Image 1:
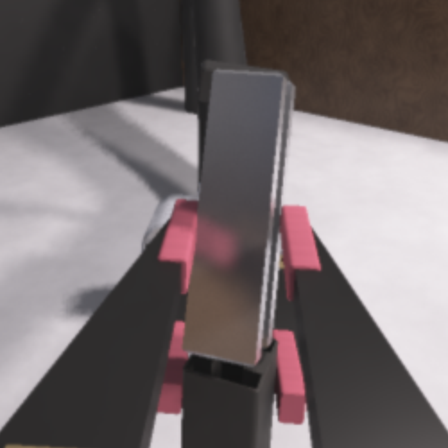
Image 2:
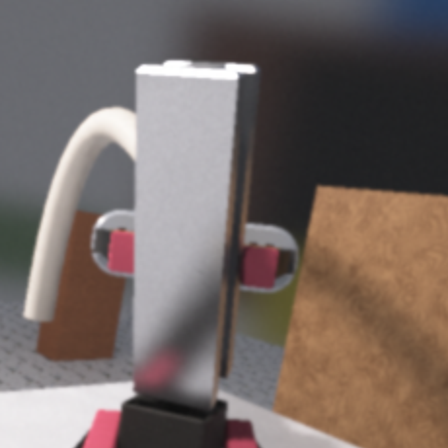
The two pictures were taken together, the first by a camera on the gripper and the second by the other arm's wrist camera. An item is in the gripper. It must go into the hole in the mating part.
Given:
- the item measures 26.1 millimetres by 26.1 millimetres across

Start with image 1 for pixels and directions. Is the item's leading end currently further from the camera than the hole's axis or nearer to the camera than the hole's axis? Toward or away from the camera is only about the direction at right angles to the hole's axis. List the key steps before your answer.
Image 1: tip at (228, 348), hole at (232, 353)
Image 2: tip at (184, 382), hole at (176, 402)
Let g be the gap along the axis, d the offset away from image 1's camera, and s the offset to the right in image 1
s ≈ -1.6 mm
In image 1 it looks 1.5 mm out along the axis: 0.77 g + 0.64 d = 1.5
In image 2 it looks 6.6 mm out along the axis: 0.96 g - 0.27 d = 6.6
Solving: g = 5.6 mm, d = -4.4 mm
Answer: Nearer
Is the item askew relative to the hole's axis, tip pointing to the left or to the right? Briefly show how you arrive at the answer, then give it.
Tip at (228, 348)
50 mm back along its center line: (242, 207)
If it were straight, that would be at (234, 221)
The difference has a component of 7.4 px to the right
At about 2.82 px/mm, that's 7.4 / 2.82 = 2.6 mm
Its tail end leans asin(2.6 / 50) = 3° that way, so its tip points to the left
Answer: Left
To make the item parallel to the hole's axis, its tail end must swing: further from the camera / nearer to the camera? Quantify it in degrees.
Nearer, 20°
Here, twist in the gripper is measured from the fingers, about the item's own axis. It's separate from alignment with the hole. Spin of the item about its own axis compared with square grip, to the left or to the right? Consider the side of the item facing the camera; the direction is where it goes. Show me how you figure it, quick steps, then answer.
Across its tip, its midline runs from (197, 341) to (260, 355)
Square in the fingers, that would run from (195, 344) to (261, 352)
So it's rolled about 15° to the left
Answer: Left
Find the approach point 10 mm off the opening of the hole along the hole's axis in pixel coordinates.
(233, 330)
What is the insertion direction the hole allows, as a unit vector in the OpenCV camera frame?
[-0.05, 0.97, 0.23]
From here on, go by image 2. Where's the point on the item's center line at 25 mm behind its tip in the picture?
(187, 316)
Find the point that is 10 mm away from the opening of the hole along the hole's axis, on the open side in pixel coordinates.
(180, 372)
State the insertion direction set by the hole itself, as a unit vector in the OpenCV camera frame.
[-0.11, 0.99, 0.09]
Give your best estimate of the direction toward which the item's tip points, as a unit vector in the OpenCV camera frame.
[-0.03, 0.90, 0.43]
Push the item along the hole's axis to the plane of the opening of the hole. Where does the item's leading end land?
(182, 399)
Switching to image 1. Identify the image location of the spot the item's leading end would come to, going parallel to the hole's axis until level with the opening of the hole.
(227, 361)
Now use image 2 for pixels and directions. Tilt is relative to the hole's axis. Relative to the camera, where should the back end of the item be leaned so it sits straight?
Away from the camera
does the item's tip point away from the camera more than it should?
yes
